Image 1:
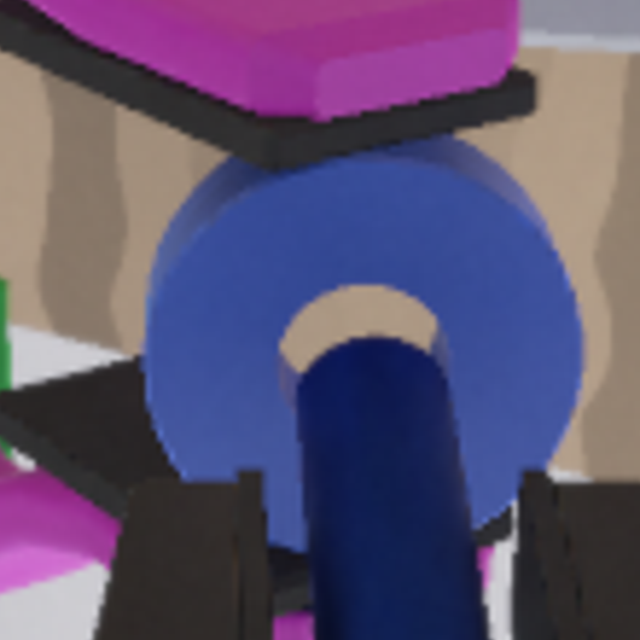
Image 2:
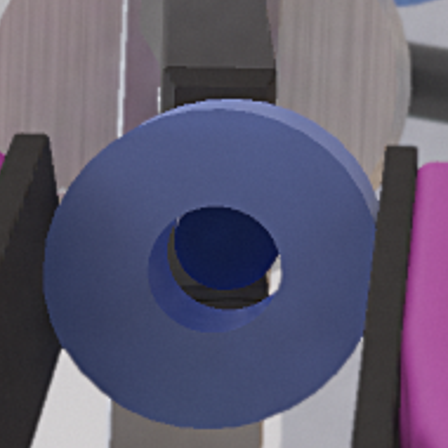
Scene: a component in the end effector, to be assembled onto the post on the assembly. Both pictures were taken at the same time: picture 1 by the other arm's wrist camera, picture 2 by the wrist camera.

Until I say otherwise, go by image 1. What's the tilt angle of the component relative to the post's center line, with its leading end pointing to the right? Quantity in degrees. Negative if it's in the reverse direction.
1
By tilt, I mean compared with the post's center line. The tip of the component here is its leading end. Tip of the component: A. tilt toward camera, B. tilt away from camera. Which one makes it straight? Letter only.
B
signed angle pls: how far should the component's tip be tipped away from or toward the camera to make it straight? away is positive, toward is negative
+10°
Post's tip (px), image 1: (372, 400)
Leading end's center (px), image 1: (364, 366)
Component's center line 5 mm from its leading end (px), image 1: (357, 329)
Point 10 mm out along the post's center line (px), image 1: (359, 296)
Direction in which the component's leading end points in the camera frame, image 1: [0.00, 0.36, -0.93]
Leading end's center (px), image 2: (230, 250)
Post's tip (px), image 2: (229, 239)
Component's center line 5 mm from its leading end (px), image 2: (219, 263)
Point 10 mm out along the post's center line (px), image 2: (233, 266)
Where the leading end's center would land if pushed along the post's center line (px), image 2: (229, 242)
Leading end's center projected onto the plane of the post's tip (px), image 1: (368, 400)
